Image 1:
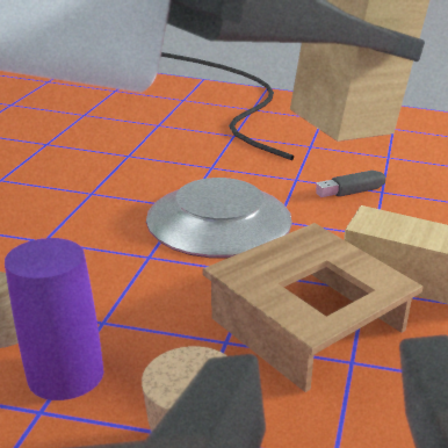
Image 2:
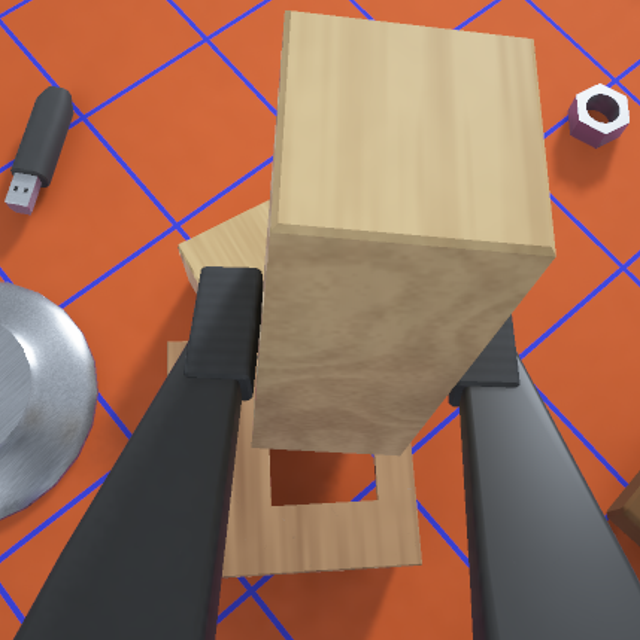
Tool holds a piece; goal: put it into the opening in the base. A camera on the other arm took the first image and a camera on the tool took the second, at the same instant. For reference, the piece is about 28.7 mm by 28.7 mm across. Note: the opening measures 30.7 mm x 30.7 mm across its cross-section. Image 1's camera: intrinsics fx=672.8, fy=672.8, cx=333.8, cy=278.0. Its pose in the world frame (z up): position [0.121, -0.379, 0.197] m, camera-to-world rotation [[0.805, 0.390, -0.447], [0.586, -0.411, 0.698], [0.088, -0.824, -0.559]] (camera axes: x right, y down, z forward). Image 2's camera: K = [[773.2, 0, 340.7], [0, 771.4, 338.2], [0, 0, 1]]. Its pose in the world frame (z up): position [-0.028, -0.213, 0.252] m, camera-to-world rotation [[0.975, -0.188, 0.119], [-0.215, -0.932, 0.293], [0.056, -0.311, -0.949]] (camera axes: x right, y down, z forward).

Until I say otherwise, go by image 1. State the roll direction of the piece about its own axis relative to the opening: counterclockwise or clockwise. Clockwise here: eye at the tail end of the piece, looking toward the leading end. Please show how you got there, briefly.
Across its leading end, its midline runs from [314, 126] to [367, 119]
Matched to the opening, that would run from [316, 127] to [365, 118]
So it's rolled about 5° clockwise
=> Clockwise

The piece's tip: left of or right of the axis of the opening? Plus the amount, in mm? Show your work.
Leading end at [341, 122], opening at [326, 286]
Gap along the axis ≈ 75.3 mm
Pushed straight in, it lands at [325, 285]
Its miss has a component of 1.4 px left
Scale that way ≈ 2.26 px/mm
Offset = 1.4 / 2.26 = 0.6 mm
=> 0.6 mm left

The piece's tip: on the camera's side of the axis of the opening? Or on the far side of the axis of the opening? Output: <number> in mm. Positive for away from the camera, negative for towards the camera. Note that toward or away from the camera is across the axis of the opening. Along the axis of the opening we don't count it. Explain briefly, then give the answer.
Leading end at [341, 122], opening at [326, 286]
Gap along the axis ≈ 75.3 mm
Pushed straight in, it lands at [325, 285]
Its miss has a component of 1.4 px away from the camera
Scale that way ≈ 1.29 px/mm
Offset = 1.4 / 1.29 = 1.1 mm
=> 1.1
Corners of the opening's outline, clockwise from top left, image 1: [277, 283], [327, 260], [375, 290], [326, 316]
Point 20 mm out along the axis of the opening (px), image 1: [330, 248]
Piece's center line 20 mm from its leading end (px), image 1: [353, 71]
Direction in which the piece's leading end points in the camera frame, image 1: [-0.20, 0.81, 0.55]
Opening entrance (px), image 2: [321, 450]
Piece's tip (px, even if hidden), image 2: [328, 382]
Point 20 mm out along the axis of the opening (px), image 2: [324, 437]
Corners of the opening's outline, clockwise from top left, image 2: [267, 401], [370, 396], [378, 500], [271, 506]
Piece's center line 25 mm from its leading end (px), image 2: [344, 332]
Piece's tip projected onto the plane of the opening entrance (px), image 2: [317, 449]
